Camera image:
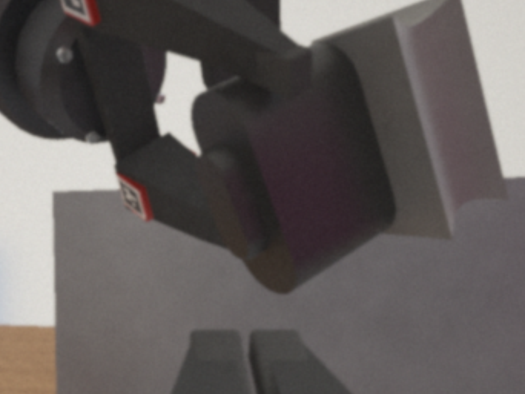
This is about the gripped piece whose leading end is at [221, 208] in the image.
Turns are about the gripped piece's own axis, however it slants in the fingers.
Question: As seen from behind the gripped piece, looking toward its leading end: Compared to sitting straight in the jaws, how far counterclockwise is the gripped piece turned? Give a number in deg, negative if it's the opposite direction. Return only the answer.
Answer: -31

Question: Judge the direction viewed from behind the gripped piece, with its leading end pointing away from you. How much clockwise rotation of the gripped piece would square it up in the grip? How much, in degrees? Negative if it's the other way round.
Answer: -31

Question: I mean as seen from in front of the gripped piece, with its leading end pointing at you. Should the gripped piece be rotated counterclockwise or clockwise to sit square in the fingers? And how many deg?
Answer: 31° clockwise
